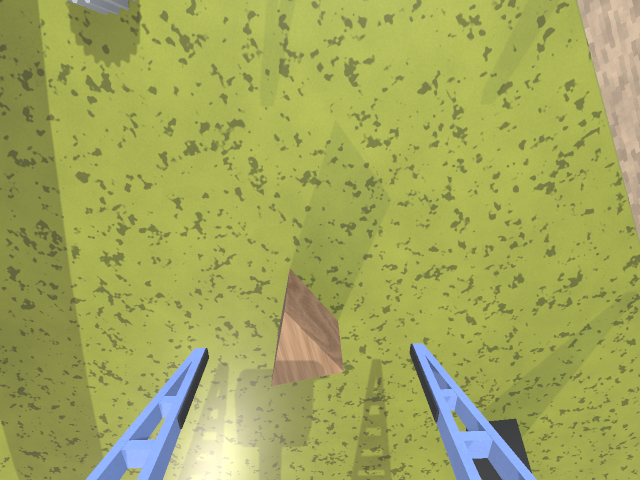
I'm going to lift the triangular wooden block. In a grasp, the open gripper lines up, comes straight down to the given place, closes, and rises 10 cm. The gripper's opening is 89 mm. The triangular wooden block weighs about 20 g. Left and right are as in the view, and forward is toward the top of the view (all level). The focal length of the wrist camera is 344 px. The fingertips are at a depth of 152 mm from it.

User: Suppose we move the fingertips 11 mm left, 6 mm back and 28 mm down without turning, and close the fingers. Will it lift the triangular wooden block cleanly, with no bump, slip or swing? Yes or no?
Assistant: Yes

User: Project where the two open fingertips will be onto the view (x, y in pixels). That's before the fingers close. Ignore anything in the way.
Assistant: (203, 324) and (373, 321)
